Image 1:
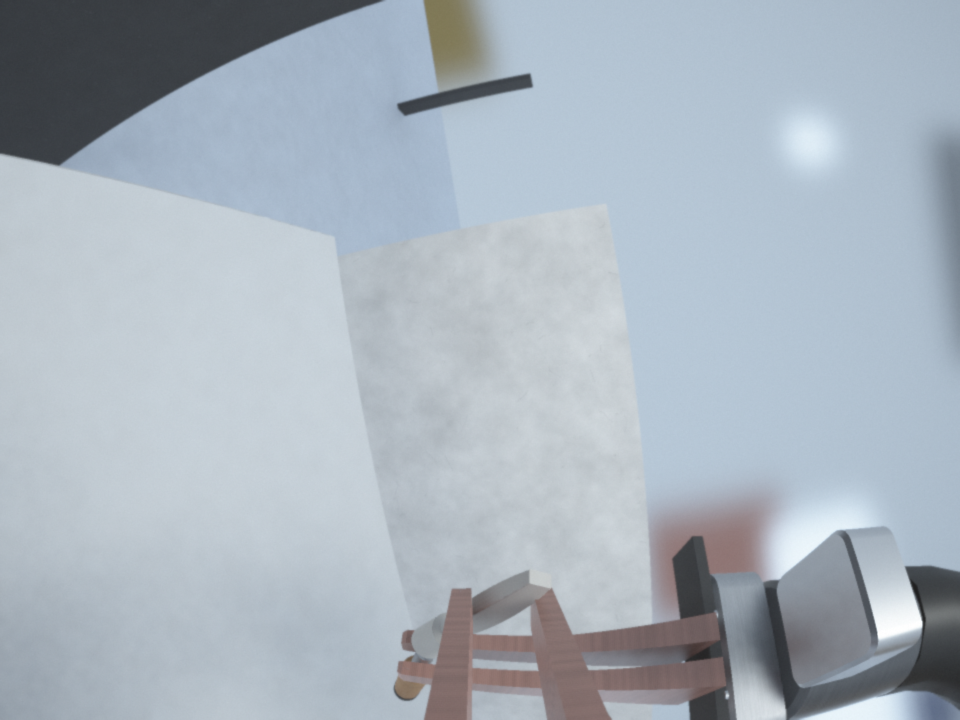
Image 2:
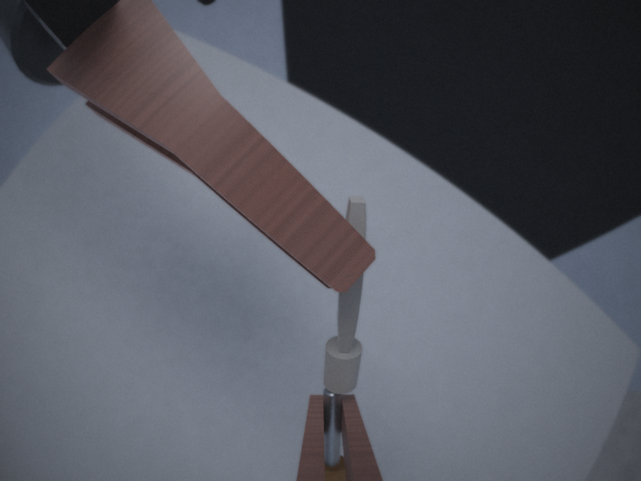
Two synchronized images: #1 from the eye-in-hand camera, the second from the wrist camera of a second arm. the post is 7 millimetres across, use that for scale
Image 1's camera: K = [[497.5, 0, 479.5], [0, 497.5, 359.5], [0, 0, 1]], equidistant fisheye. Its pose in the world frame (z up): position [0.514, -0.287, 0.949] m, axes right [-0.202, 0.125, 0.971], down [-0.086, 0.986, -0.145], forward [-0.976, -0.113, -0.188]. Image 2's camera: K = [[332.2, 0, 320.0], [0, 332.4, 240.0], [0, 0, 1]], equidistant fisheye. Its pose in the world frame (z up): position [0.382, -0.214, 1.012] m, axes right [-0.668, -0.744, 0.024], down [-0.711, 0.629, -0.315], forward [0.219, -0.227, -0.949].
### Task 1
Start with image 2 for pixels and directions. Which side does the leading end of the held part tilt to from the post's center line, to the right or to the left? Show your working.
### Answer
Leading end at (340, 382)
50 mm back along its center line: (352, 257)
If it were straight, that would be at (342, 243)
The difference has a component of 8.8 px to the right
At about 3.36 px/mm, that's 8.8 / 3.36 = 2.6 mm
Its back end leans asin(2.6 / 50) = 3° that way, so its leading end points to the left
Answer: left

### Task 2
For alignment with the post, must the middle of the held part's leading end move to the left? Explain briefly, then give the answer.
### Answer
Leading end at (340, 382), post at (333, 389)
Gap along the axis ≈ 2.9 mm
Pushed straight on, it lands at (340, 388)
Its miss has a component of 6.9 px to the right
Scale that way ≈ 2.78 px/mm
Offset = 6.9 / 2.78 = 2.5 mm
Answer: yes

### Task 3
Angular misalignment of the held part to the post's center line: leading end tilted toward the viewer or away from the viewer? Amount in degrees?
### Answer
away, 17°
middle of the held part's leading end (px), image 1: (427, 642)
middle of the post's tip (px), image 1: (427, 650)
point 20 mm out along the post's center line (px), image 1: (434, 637)
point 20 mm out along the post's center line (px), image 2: (333, 340)
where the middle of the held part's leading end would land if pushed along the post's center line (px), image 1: (426, 643)

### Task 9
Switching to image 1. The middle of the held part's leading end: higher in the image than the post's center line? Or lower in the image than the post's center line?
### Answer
higher

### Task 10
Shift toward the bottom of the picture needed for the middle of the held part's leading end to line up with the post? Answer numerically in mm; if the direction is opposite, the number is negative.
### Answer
2.5
